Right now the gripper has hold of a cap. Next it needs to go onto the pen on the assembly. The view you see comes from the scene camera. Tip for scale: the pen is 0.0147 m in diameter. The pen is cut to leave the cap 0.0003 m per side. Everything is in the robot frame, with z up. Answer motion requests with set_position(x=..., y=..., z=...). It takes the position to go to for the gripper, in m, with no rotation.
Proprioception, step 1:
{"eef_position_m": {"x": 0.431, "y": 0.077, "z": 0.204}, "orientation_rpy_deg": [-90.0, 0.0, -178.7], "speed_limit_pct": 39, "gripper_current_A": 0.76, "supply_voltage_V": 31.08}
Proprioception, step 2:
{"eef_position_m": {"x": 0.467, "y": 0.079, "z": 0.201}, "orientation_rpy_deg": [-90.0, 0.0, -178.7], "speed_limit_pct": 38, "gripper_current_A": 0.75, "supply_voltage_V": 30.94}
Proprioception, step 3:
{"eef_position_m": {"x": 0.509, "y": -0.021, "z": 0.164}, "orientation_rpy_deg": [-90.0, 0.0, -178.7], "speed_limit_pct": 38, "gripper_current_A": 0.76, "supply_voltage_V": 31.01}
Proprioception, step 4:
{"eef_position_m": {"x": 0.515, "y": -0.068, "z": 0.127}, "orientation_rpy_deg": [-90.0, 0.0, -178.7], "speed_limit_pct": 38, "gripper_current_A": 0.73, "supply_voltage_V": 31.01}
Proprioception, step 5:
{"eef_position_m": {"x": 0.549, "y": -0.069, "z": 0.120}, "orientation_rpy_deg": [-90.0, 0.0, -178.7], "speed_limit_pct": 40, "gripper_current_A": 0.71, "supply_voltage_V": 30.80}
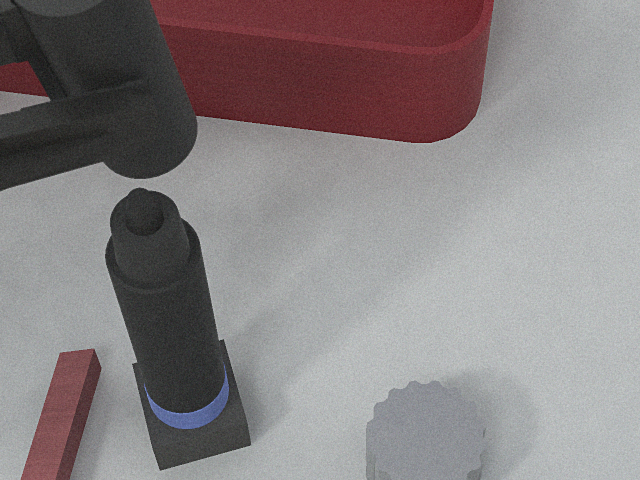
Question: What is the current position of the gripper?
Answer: {"x": 0.549, "y": -0.069, "z": 0.120}
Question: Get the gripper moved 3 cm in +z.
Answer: set_position(x=0.549, y=-0.069, z=0.150)
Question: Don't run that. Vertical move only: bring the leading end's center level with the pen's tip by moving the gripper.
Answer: set_position(x=0.549, y=-0.069, z=0.105)
